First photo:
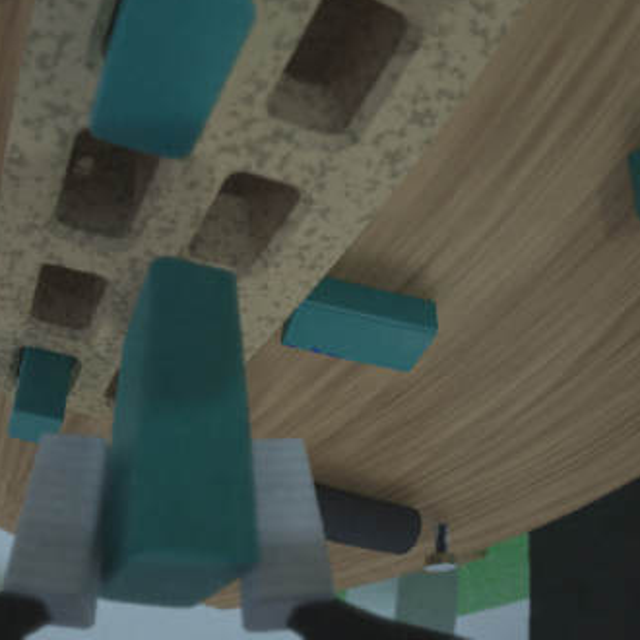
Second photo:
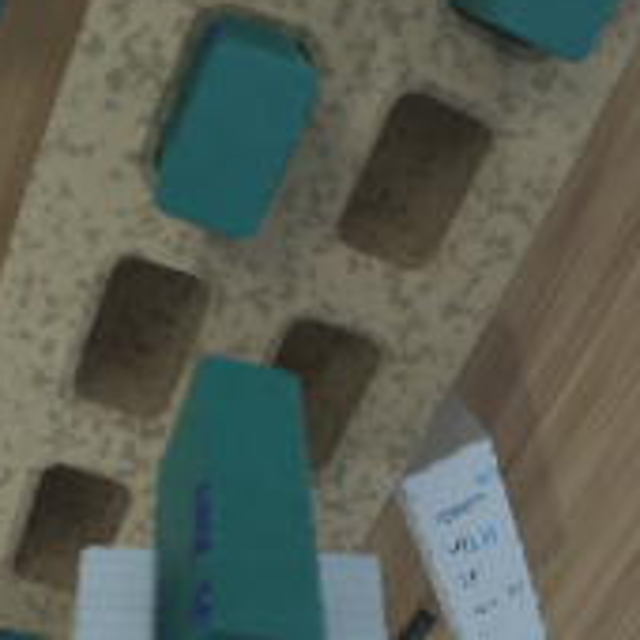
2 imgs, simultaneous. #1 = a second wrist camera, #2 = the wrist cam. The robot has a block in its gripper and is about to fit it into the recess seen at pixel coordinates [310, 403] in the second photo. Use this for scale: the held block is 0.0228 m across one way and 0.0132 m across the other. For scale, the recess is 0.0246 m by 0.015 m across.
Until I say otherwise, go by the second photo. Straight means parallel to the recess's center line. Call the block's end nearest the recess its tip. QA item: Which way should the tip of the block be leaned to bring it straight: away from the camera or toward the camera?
The tip should be leaned 10° away from the camera.
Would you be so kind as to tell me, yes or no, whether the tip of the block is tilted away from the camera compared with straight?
No
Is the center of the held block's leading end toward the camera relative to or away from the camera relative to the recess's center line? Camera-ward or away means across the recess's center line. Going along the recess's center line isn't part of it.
Toward
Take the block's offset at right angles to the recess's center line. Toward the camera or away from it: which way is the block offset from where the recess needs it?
Toward
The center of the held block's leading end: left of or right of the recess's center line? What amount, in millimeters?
Left, 12 mm
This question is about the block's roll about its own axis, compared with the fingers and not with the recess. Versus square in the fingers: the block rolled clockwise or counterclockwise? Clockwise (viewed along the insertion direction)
Clockwise
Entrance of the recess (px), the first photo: (102, 196)
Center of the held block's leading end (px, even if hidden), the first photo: (176, 313)
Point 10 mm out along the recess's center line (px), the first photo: (95, 238)
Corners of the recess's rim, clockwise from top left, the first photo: (76, 131), (165, 156), (125, 249), (49, 230)
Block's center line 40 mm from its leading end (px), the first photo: (168, 561)
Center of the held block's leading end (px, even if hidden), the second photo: (225, 428)
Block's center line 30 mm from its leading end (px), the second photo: (229, 605)
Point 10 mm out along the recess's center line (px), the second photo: (316, 436)
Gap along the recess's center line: 20 mm
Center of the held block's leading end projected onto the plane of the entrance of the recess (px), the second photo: (223, 362)
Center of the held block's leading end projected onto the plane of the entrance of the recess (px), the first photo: (177, 222)
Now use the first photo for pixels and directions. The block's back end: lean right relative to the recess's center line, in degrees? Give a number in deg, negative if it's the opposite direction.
-1
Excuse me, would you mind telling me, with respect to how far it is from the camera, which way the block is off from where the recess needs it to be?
Too far from the camera
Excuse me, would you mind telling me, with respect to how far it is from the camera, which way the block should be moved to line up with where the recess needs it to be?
Nearer the camera
